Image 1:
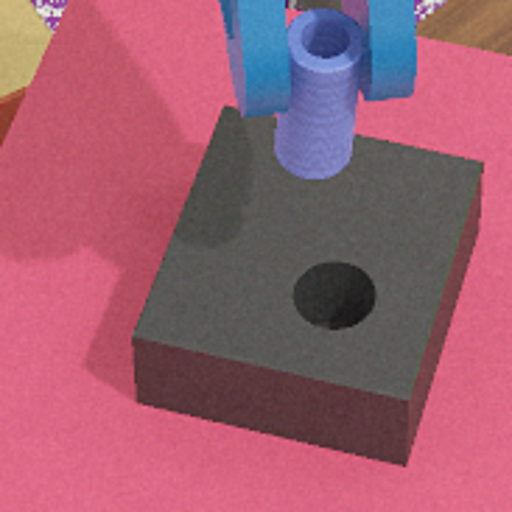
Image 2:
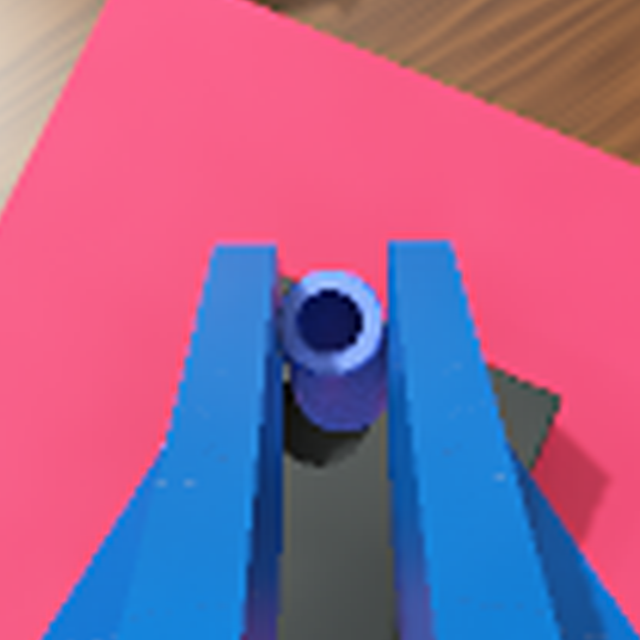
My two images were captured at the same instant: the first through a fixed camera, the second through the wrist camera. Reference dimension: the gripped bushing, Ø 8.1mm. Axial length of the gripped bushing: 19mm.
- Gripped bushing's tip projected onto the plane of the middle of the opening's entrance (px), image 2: (343, 429)
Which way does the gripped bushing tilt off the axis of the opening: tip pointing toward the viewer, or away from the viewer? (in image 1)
Away
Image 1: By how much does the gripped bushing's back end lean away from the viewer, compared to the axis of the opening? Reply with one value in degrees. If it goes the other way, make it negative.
-3
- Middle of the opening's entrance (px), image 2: (319, 416)
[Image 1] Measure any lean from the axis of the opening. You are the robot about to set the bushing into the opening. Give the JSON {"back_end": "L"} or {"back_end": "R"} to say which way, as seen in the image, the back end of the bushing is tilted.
{"back_end": "R"}
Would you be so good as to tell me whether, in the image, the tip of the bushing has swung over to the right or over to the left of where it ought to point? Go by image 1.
It has swung 4° over to the left.
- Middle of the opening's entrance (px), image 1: (334, 295)
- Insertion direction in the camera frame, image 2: [0.00, 0.25, 0.97]
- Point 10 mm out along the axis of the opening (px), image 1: (335, 240)
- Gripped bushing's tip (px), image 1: (313, 147)
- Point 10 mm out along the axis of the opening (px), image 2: (318, 398)
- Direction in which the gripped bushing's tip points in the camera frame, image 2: [0.05, 0.32, 0.95]
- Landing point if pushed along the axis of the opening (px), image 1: (313, 288)
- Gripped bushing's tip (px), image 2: (343, 383)
